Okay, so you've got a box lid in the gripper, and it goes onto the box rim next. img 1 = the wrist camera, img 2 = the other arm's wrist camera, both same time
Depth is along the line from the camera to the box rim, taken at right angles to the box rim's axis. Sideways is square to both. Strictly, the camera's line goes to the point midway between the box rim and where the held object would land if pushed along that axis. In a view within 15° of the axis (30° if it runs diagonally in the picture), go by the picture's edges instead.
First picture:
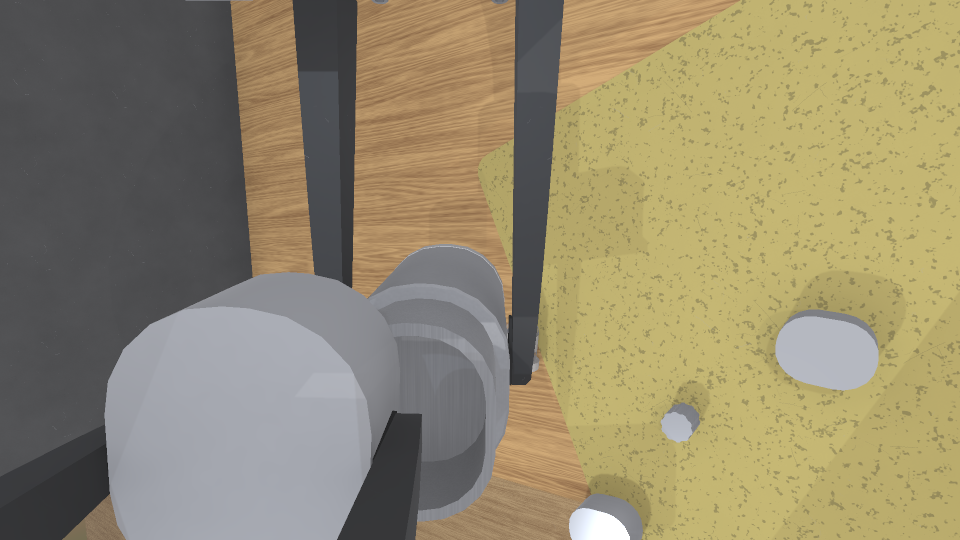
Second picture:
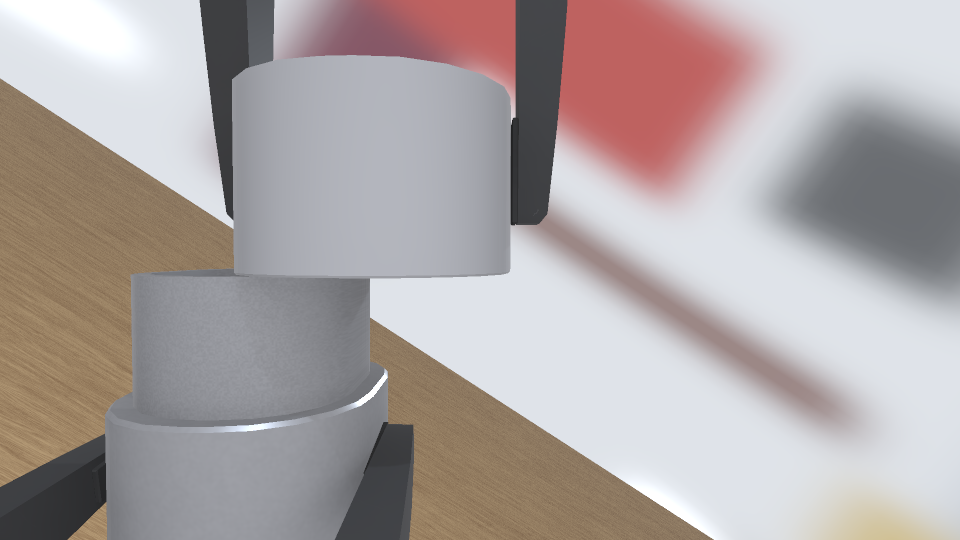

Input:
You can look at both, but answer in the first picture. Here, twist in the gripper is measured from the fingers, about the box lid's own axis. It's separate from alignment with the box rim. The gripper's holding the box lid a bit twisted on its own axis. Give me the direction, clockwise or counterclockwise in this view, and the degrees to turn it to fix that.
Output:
Counterclockwise, 3°
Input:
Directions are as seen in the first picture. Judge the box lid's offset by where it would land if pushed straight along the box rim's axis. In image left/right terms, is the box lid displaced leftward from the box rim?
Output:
Yes
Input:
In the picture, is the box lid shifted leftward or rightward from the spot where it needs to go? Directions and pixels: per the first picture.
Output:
It's shifted leftward.
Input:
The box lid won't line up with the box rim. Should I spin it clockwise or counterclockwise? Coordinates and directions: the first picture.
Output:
Spin it 3° counterclockwise.
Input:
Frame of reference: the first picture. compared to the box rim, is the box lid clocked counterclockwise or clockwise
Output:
clockwise
